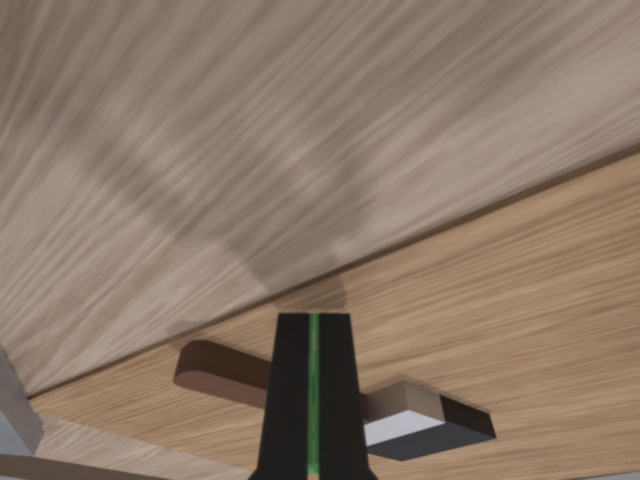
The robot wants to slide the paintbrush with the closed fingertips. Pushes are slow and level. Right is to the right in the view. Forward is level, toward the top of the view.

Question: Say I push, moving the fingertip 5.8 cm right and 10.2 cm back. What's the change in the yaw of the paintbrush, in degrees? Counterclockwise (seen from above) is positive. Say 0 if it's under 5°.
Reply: -34

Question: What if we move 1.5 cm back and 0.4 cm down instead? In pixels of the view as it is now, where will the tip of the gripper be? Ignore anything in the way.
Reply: (314, 333)

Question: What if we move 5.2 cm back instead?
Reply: (315, 385)

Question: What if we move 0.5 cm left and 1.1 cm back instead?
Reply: (299, 337)

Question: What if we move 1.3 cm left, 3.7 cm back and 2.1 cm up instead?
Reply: (278, 429)
